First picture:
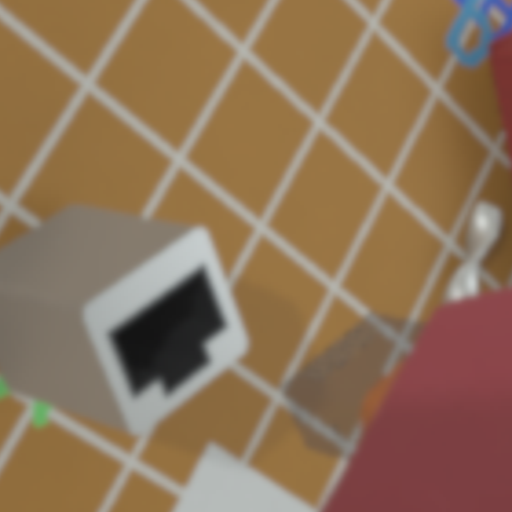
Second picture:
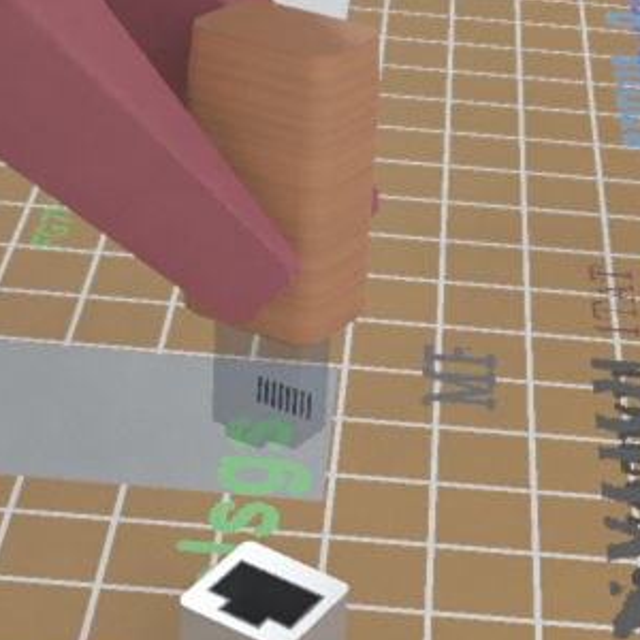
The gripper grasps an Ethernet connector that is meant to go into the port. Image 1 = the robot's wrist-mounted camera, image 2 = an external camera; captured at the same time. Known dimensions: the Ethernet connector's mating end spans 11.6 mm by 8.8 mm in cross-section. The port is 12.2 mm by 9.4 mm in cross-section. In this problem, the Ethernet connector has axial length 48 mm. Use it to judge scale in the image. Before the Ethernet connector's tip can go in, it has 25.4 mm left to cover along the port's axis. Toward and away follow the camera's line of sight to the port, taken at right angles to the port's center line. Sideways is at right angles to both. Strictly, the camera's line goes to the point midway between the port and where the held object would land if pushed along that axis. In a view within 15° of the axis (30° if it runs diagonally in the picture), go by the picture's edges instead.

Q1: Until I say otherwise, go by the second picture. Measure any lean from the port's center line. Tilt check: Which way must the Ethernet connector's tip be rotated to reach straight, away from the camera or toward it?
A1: The tip must be rotated 5° away from the camera.
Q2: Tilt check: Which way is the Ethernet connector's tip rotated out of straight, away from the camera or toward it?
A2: The tip is rotated 5° toward the camera.
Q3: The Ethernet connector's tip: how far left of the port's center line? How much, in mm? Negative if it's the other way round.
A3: 0.5
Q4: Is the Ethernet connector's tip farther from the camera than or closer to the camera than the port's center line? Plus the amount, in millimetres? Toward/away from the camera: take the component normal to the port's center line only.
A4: 0.4 mm farther
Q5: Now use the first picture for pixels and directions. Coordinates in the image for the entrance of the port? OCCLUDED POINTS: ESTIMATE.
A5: [169, 329]
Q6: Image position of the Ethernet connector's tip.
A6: [338, 379]
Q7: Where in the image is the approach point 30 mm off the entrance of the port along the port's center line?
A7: [378, 384]
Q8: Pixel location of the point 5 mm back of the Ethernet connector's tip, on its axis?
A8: [373, 387]
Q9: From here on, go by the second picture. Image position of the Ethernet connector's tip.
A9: [268, 425]
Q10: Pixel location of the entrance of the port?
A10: [265, 593]
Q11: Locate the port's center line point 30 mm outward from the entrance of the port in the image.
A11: [274, 395]
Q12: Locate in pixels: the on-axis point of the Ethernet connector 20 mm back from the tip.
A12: [275, 270]
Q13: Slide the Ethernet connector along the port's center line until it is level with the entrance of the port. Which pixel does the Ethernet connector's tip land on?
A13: [261, 591]
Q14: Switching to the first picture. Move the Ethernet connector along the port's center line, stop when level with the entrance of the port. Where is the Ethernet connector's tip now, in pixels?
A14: [164, 332]
